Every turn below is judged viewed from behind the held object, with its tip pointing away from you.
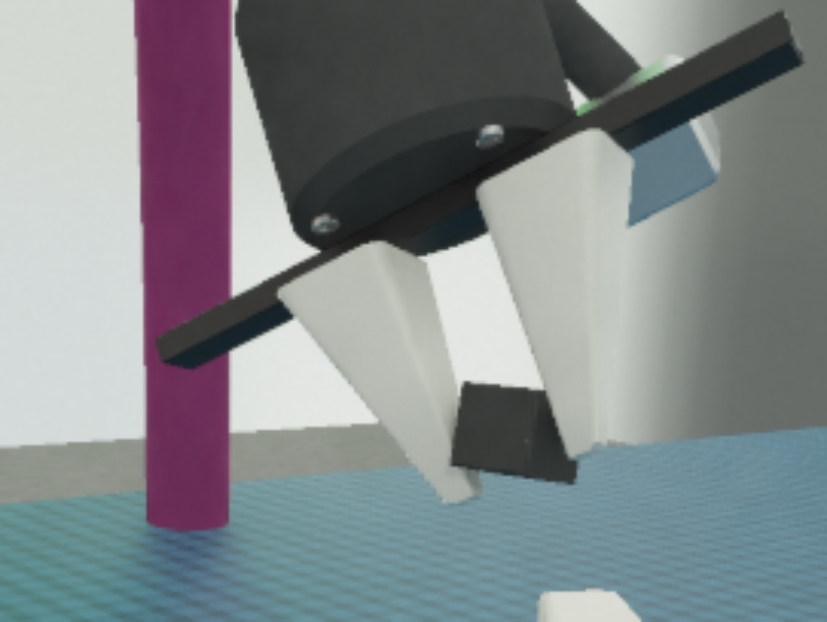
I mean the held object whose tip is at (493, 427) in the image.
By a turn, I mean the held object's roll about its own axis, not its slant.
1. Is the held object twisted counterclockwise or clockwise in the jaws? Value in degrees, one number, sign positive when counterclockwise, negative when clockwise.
28
